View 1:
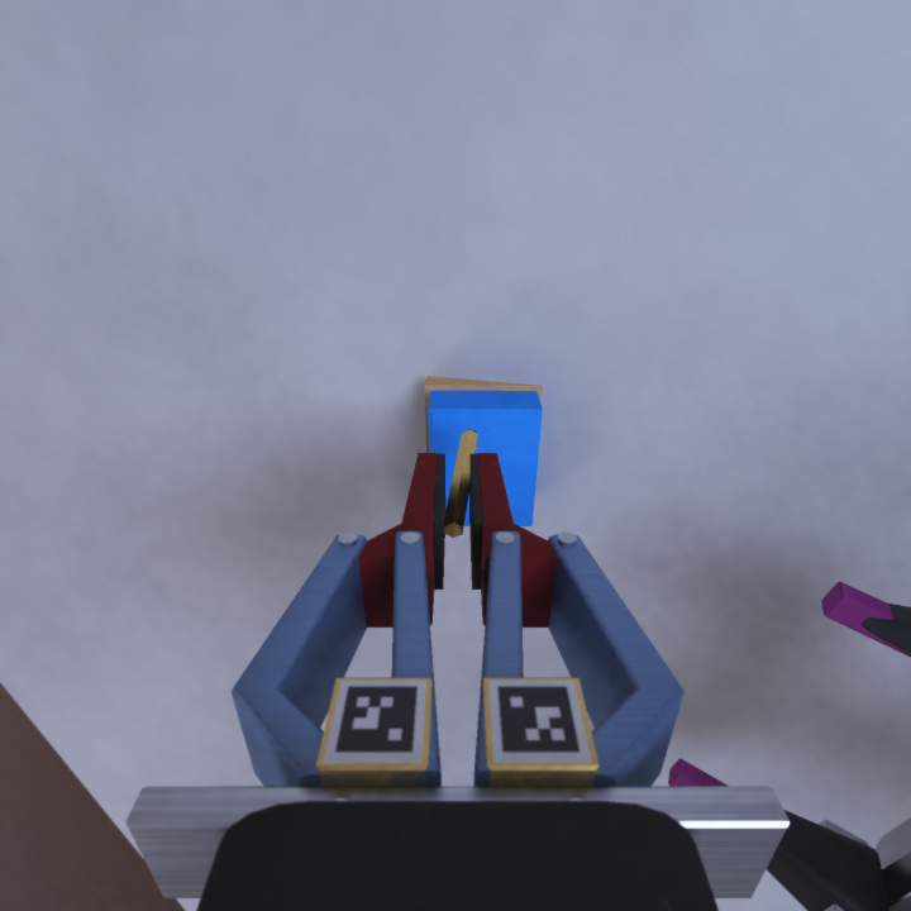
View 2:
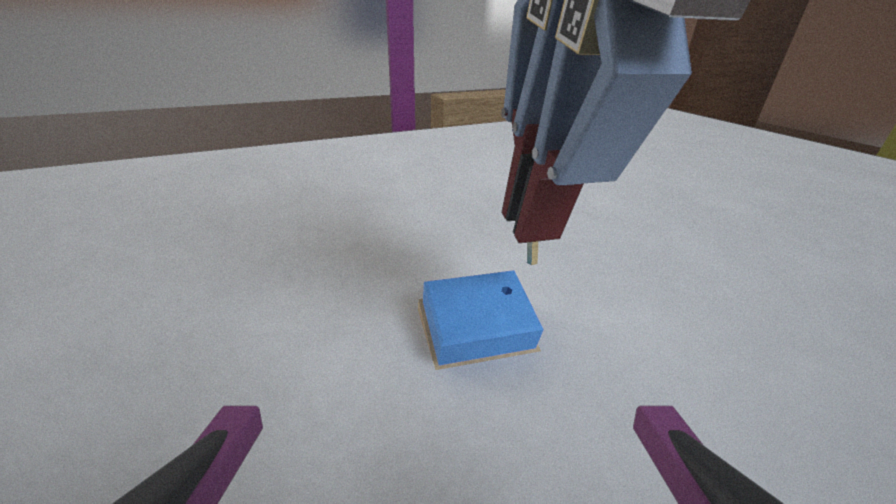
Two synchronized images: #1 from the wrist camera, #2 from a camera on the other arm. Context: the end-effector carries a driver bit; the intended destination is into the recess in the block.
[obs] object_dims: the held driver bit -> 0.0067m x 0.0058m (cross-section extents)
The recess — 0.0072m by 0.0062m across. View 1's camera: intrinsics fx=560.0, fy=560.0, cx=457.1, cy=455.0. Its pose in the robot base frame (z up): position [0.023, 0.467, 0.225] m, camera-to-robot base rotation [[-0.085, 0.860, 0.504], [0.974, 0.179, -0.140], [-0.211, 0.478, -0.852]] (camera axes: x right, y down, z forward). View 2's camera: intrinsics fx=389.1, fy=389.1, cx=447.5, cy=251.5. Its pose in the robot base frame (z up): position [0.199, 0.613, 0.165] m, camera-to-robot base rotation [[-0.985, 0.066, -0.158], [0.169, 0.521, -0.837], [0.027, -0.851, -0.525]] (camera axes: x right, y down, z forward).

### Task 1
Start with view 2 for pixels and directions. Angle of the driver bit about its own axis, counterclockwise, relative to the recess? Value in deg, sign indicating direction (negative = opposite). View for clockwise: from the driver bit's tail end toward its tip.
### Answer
0

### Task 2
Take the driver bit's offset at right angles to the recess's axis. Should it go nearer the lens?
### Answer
Yes

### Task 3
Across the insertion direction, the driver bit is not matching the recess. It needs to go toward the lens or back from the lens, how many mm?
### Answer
Toward the lens, 6.5 mm.
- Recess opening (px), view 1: (469, 436)
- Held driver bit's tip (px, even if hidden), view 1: (470, 436)
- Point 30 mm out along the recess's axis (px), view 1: (471, 474)
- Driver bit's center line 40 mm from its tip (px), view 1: (455, 513)
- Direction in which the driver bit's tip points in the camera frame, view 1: [0.13, -0.62, 0.77]
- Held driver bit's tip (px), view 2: (532, 262)
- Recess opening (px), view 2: (506, 290)
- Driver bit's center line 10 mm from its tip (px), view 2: (532, 248)
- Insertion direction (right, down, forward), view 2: [-0.08, 0.72, 0.69]
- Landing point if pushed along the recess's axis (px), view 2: (524, 287)
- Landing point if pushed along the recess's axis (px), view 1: (469, 411)
